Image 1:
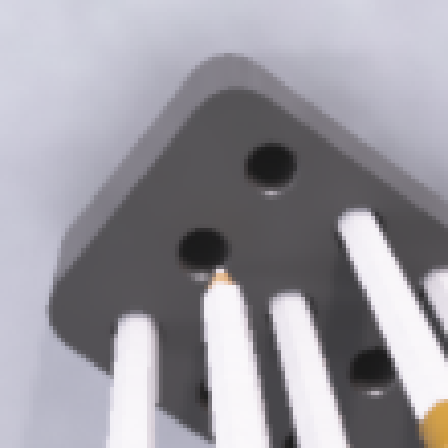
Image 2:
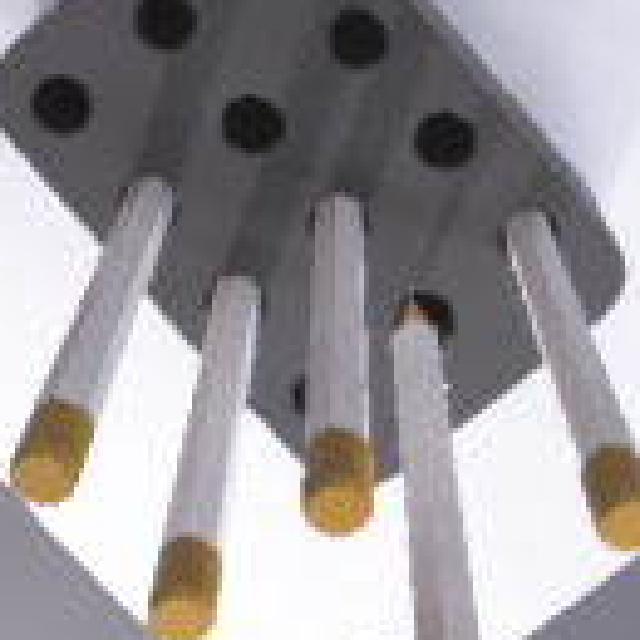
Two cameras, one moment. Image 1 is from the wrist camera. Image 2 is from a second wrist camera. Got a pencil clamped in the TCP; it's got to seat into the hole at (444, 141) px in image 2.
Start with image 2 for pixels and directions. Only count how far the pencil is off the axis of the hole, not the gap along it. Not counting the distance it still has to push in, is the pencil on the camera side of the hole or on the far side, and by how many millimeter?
On the far side, 26.0 mm.
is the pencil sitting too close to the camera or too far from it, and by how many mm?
too far from the camera, 26.0 mm
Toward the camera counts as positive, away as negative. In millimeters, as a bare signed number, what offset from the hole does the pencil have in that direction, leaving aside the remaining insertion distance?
-26.0
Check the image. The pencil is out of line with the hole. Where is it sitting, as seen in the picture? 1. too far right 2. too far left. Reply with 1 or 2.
2
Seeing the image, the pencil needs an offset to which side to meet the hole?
The right
